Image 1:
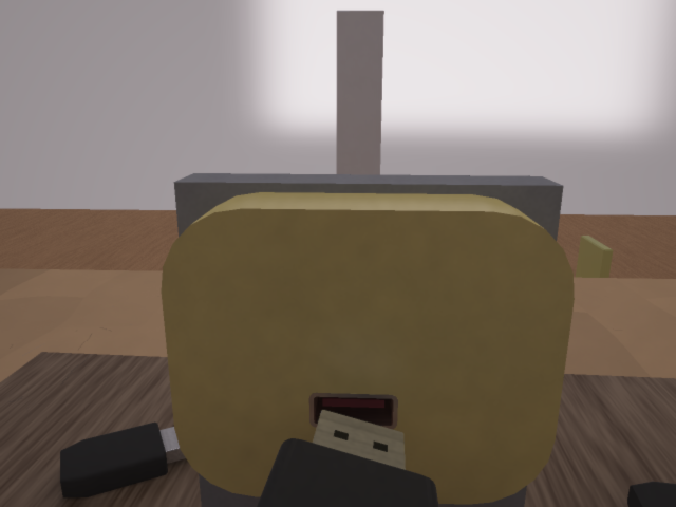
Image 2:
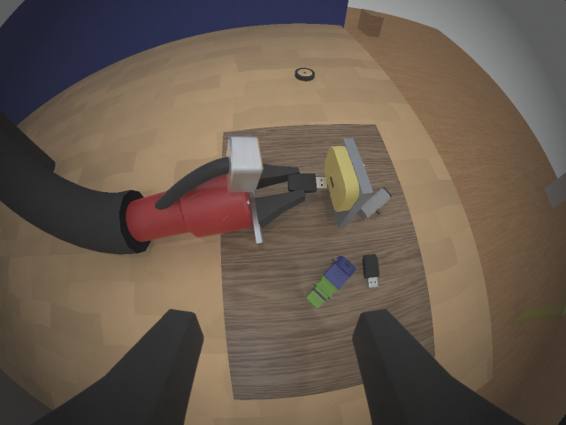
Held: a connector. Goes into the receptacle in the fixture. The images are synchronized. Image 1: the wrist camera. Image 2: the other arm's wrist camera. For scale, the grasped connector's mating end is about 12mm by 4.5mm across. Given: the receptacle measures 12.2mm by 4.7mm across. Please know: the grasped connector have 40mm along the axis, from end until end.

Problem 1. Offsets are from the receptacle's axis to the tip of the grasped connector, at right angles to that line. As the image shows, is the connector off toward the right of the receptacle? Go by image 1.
Yes
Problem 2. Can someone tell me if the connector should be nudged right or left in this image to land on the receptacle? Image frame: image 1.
It should be nudged left.
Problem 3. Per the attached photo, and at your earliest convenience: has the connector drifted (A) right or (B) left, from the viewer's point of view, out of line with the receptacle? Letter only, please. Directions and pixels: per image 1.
A
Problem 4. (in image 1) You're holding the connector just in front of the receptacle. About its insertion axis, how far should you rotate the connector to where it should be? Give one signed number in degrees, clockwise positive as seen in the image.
-13.7°
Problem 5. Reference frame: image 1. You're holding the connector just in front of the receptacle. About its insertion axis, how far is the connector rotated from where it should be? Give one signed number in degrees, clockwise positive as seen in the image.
+13.7°
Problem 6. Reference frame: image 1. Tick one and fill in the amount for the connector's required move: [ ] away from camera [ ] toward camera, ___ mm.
Away from camera, 1 mm
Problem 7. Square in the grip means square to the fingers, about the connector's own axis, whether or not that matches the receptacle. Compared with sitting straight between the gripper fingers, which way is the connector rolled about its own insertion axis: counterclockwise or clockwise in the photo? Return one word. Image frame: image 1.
clockwise
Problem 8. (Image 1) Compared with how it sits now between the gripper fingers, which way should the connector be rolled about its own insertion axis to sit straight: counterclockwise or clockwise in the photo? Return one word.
counterclockwise
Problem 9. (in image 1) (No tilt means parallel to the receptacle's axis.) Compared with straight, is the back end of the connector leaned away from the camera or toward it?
Toward the camera
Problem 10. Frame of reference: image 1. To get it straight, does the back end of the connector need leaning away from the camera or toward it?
Away from the camera
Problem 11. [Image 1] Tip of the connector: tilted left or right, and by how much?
Right by 3.3°
